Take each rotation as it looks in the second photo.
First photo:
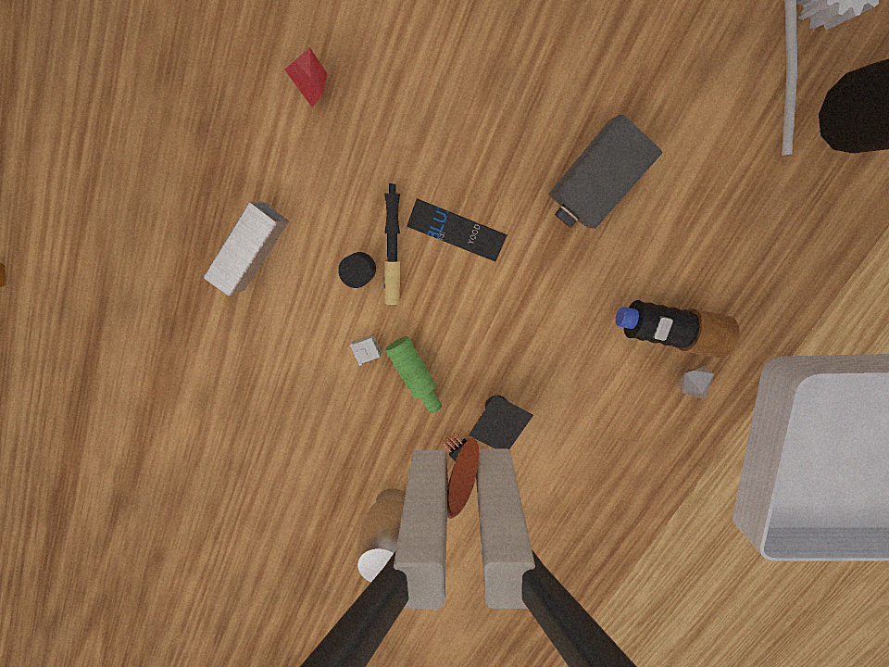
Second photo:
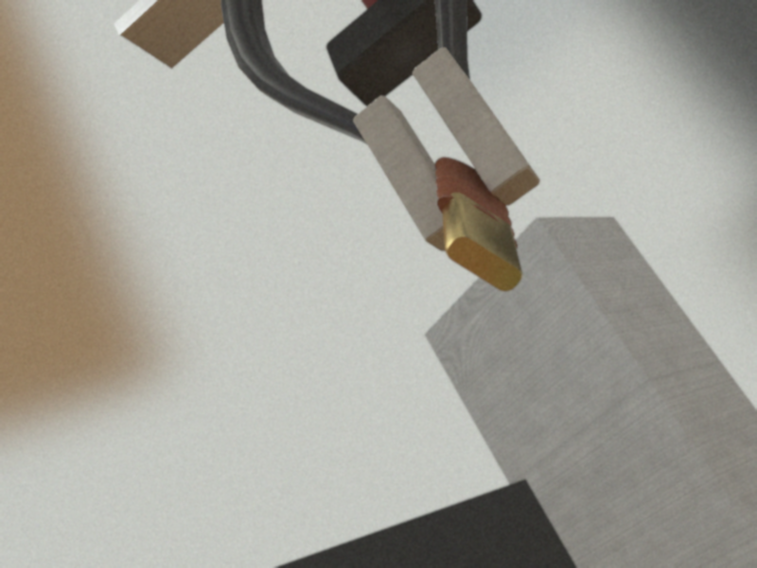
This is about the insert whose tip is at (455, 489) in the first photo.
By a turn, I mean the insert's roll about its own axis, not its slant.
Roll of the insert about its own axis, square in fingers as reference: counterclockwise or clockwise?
Counterclockwise
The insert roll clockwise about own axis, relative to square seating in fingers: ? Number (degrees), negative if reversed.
-18.2
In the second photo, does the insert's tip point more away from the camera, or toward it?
Toward
